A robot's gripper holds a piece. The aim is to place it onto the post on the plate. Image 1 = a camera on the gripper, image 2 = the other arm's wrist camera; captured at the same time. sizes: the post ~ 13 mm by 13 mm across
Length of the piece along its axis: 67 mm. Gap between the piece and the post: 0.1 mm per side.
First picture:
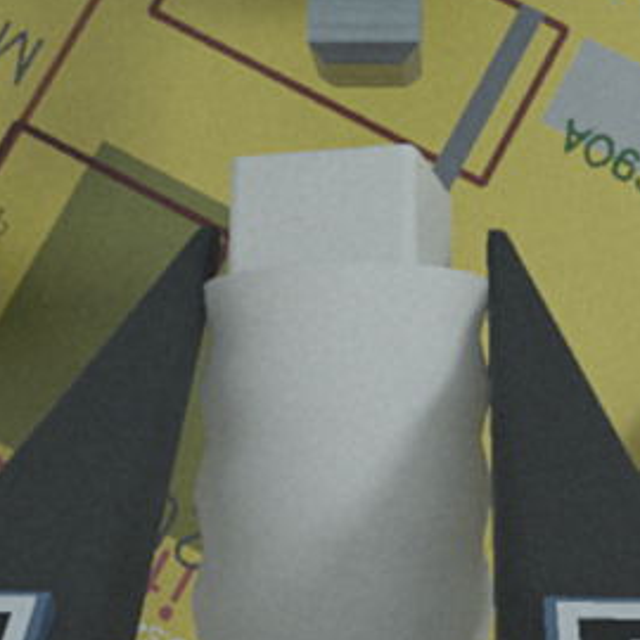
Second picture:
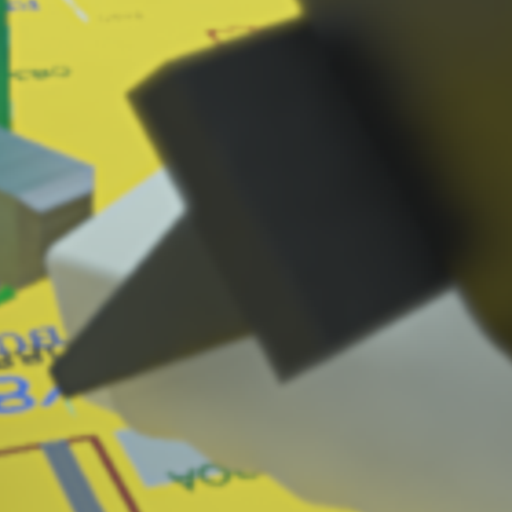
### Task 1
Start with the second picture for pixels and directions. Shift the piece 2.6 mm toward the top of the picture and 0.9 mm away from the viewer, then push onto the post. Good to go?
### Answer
No. Tilt the piece's rear end 5° toward the bottom of the picture, pivoting on its leading end. Roll it 12° clockwise, as seen from its rear end. Then make that move, and slide it straight on.
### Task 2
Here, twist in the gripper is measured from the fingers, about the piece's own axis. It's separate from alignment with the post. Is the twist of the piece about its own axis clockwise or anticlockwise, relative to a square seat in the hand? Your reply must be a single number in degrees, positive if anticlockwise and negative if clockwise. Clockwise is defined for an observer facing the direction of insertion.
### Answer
12
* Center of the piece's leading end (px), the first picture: (346, 179)
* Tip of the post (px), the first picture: (366, 76)
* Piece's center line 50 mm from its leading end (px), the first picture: (342, 607)
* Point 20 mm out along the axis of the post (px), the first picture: (363, 239)
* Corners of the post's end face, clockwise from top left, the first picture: (325, 63), (402, 64), (405, 87), (332, 87)
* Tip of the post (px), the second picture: (67, 233)
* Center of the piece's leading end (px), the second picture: (125, 283)
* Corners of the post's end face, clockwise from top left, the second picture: (40, 211), (93, 190), (94, 254), (41, 277)
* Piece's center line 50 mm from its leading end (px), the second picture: (477, 404)
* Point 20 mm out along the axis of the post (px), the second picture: (185, 287)
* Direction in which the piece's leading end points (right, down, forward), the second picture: [-0.75, -0.22, 0.62]
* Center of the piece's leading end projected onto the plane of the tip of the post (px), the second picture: (54, 250)
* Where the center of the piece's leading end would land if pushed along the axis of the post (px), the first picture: (349, 79)
